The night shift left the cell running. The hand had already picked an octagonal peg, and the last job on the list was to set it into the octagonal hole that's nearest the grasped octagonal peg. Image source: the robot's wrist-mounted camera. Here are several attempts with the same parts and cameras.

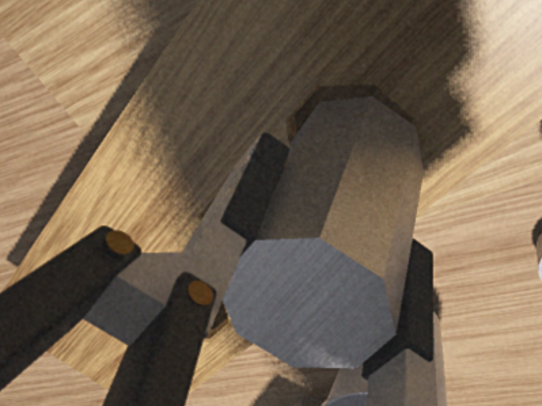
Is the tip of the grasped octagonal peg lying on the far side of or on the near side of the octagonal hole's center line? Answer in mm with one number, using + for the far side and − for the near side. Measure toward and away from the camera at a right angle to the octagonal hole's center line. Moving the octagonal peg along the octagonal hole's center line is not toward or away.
0.7
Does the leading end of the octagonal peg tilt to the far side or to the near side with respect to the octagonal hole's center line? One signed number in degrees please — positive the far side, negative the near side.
1
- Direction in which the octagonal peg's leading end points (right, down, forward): [0.22, -0.55, 0.81]
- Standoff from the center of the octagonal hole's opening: 3.9 mm

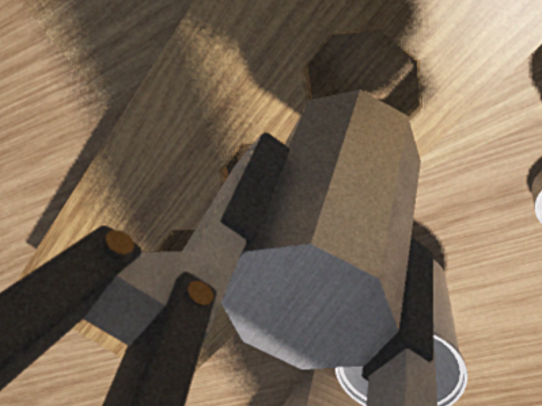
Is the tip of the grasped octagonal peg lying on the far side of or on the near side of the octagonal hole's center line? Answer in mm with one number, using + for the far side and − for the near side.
5.5
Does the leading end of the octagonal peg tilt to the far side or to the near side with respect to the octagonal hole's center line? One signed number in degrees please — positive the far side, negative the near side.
-4
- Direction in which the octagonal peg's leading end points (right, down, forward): [0.19, -0.59, 0.78]
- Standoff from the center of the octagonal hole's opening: 30.7 mm

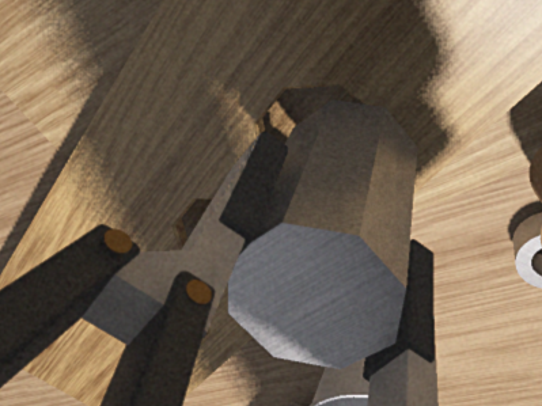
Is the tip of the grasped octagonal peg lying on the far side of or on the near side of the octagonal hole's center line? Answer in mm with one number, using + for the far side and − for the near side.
0.8
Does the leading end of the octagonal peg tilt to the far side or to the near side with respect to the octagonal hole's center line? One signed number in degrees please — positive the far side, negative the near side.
4
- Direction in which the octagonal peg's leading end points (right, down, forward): [0.16, -0.50, 0.85]
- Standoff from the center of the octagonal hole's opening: 1.9 mm

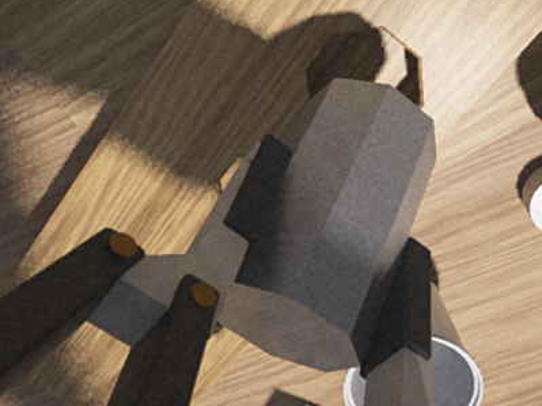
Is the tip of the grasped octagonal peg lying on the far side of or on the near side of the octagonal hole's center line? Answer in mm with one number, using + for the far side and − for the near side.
2.8
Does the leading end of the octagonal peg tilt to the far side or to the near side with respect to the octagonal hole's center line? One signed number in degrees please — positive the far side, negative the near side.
-27
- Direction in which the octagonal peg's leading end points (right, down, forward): [0.36, -0.76, 0.54]
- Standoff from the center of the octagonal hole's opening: 33.9 mm

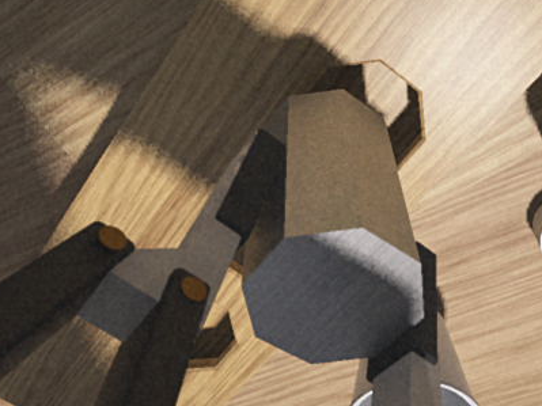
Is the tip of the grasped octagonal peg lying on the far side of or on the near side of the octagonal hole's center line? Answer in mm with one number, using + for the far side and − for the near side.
4.1
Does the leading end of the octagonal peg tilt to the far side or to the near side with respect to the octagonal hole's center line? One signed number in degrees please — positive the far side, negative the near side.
-7
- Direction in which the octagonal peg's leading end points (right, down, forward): [-0.04, -0.55, 0.83]
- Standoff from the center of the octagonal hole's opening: 13.4 mm

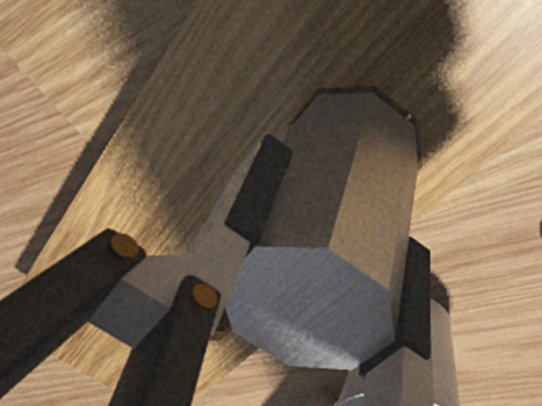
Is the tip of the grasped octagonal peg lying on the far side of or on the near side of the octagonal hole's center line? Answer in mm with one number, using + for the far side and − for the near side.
0.0
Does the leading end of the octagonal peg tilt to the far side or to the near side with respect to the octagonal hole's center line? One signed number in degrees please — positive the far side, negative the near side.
0
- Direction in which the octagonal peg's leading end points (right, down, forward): [0.19, -0.59, 0.78]
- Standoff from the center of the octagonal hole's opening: 2.4 mm

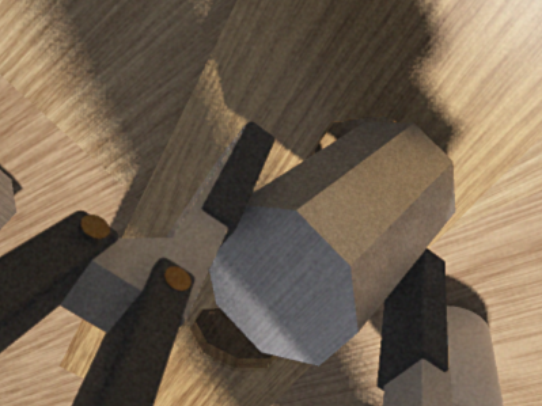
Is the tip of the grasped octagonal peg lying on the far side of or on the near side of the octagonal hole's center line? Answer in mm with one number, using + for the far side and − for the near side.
-3.3
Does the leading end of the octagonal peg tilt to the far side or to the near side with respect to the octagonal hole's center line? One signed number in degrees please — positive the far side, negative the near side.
10
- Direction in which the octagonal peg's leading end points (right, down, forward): [0.48, -0.35, 0.80]
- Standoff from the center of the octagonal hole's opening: 7.6 mm
